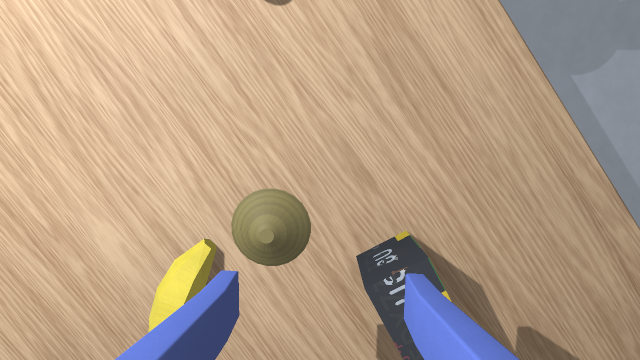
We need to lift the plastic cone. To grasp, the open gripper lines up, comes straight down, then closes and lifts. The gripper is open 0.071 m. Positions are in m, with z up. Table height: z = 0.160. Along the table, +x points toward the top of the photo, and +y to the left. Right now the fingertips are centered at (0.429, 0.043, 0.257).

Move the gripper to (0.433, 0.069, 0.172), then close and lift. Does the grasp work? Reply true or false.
false

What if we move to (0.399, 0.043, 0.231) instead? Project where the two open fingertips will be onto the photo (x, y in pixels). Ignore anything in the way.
(252, 326) and (391, 328)

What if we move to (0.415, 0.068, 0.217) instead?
(210, 285) and (340, 287)
